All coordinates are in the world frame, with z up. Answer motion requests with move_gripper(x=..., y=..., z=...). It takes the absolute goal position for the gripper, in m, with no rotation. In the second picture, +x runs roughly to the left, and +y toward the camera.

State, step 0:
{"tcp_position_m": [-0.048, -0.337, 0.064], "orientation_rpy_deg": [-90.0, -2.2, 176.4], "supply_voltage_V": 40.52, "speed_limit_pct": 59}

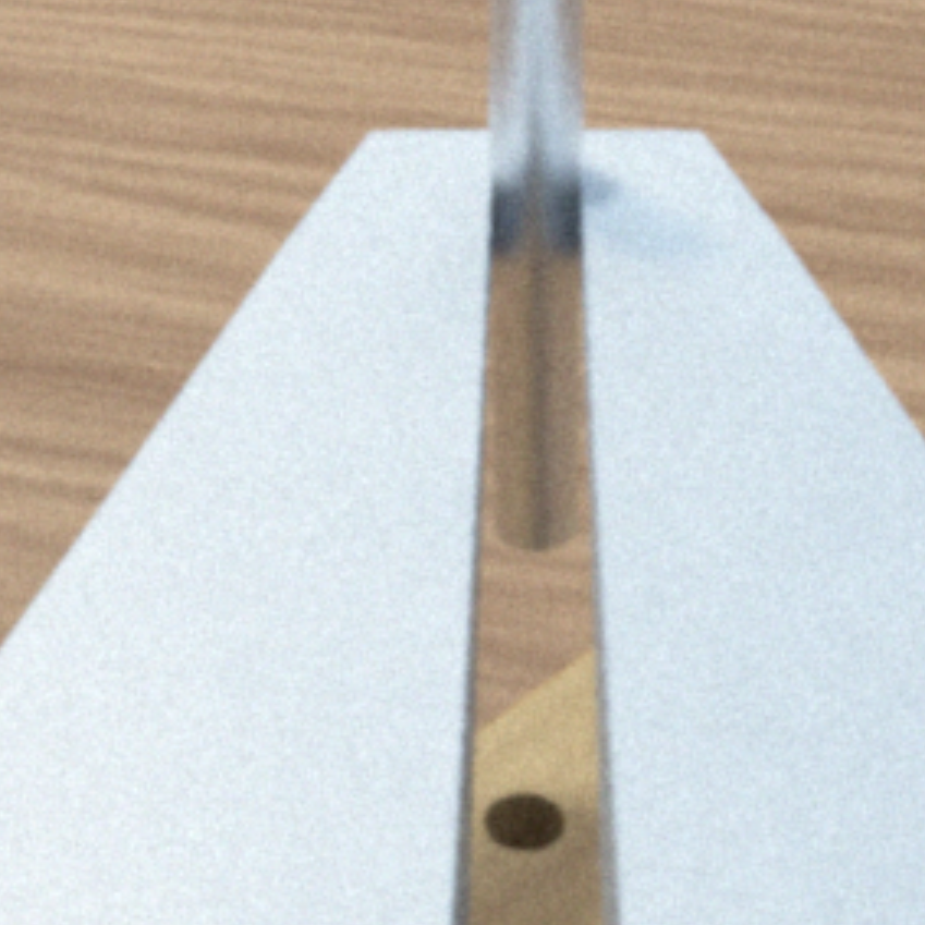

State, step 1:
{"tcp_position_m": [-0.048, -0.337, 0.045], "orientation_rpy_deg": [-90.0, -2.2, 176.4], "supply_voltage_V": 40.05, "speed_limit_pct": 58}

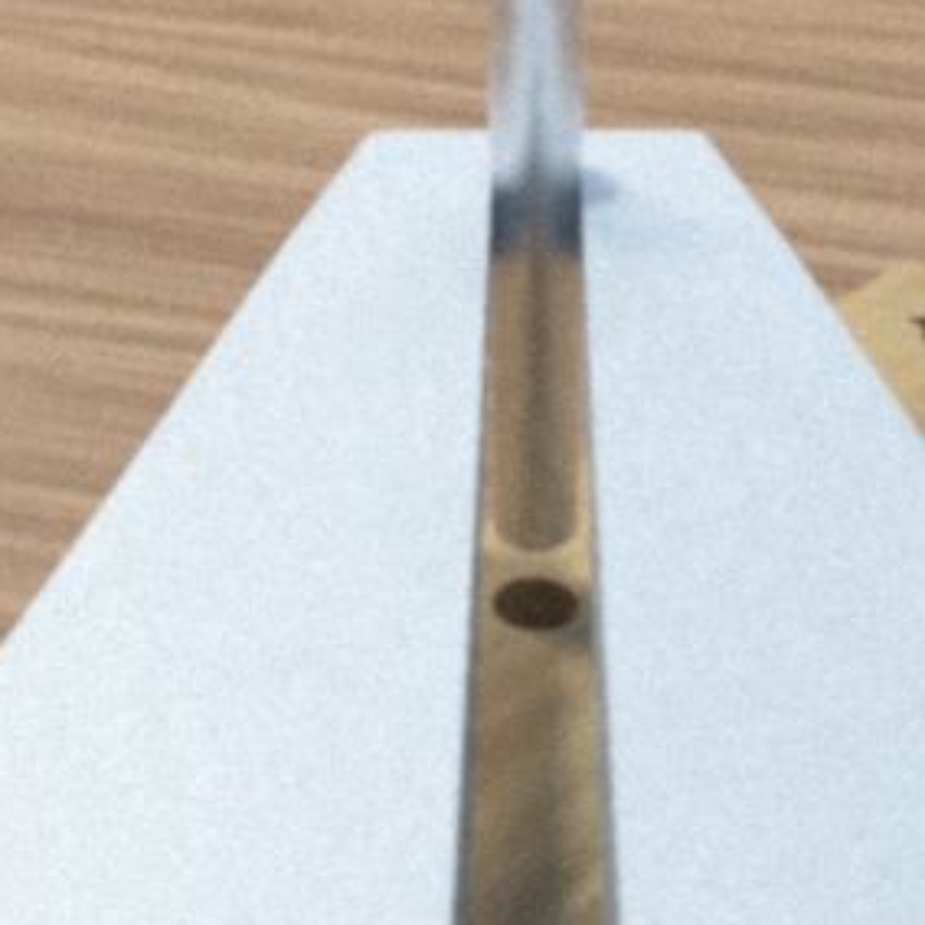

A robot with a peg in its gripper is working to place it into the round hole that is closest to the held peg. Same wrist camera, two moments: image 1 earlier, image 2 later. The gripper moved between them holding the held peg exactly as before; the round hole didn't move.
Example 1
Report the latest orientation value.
[-90.0, -2.2, 176.4]

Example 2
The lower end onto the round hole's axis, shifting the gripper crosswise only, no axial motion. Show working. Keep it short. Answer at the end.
Now at [-0.048, -0.337, 0.045]
Move by [0.000, 0.002, 0.000]
x: -0.048 + 0.000 = -0.048
y: -0.337 + 0.002 = -0.335
z: 0.045 + 0.000 = 0.045
So: move_gripper(x=-0.048, y=-0.335, z=0.045)
